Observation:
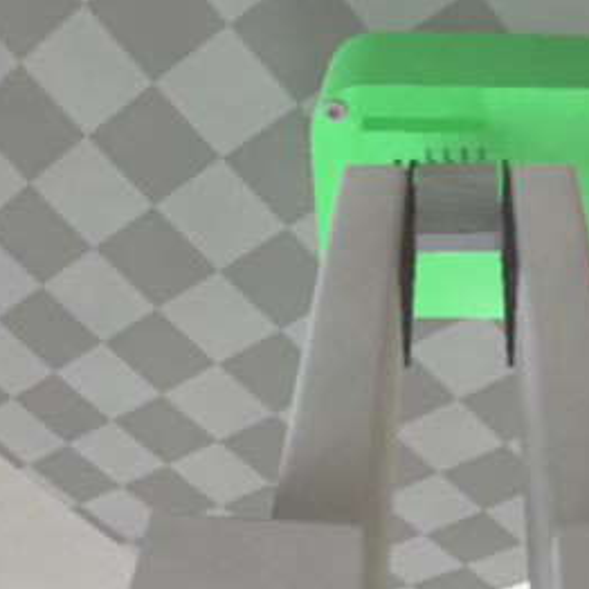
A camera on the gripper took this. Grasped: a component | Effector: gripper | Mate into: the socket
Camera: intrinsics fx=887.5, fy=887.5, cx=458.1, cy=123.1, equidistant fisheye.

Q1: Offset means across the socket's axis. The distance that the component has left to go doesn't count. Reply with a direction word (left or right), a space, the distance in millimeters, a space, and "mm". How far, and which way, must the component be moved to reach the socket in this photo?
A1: left 6.1 mm
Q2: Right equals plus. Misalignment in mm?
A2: 6.1 mm
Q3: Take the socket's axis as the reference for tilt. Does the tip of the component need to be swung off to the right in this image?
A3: Yes.
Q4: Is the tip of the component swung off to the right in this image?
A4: No.
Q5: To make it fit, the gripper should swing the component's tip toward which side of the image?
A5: Right
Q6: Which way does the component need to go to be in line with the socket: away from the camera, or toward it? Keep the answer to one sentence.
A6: It needs to go away from the camera.
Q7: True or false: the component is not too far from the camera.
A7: True
